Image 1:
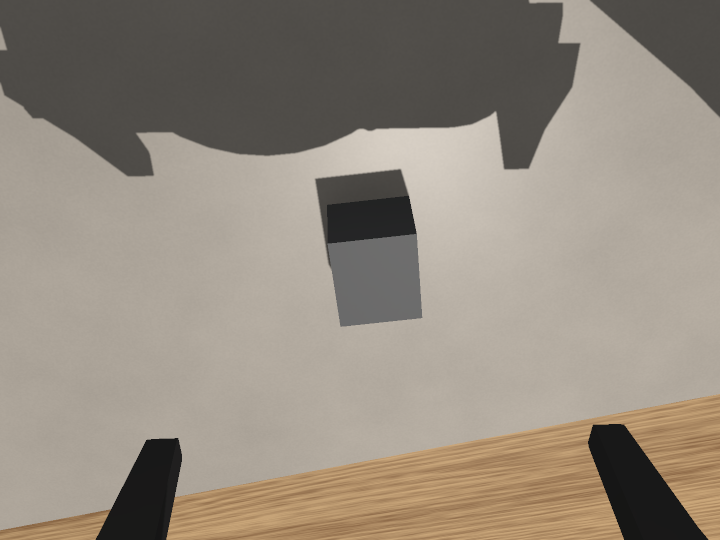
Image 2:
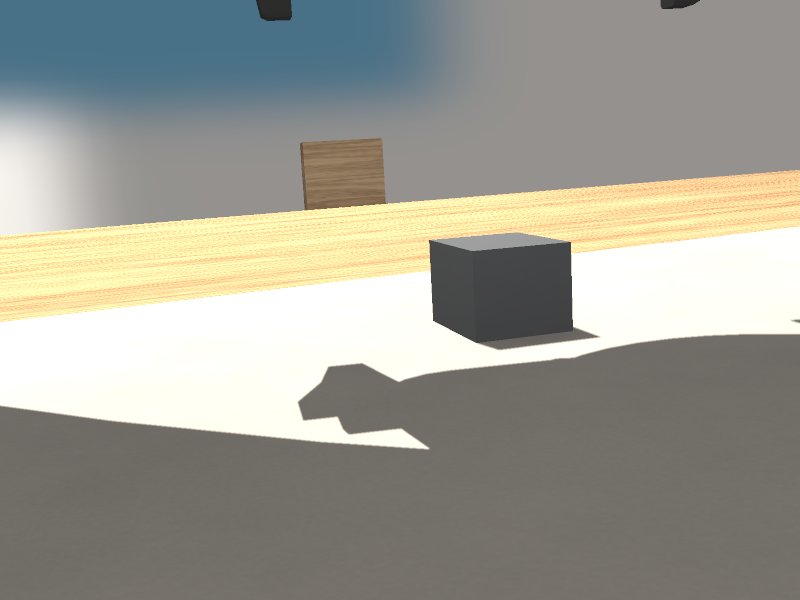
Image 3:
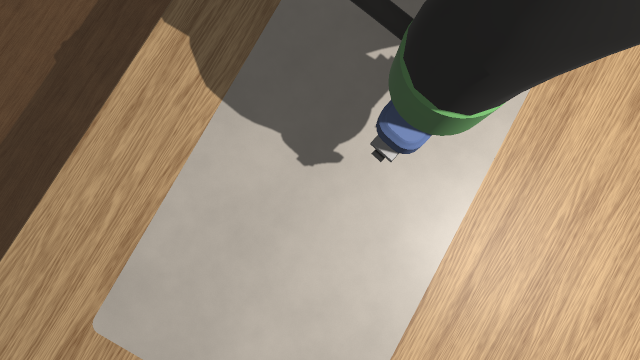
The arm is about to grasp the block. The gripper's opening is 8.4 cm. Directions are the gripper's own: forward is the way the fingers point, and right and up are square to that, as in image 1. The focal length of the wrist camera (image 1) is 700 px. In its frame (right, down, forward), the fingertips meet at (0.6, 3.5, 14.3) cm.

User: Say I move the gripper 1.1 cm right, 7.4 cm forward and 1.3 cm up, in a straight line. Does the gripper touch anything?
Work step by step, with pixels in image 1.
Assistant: Path of the gripper's tip: (387, 440) to (406, 202)
Height above the table: 6.8 cm to -0.6 cm
After 7.1 cm, a finger hits the table at (576, 202).
Answer: Yes
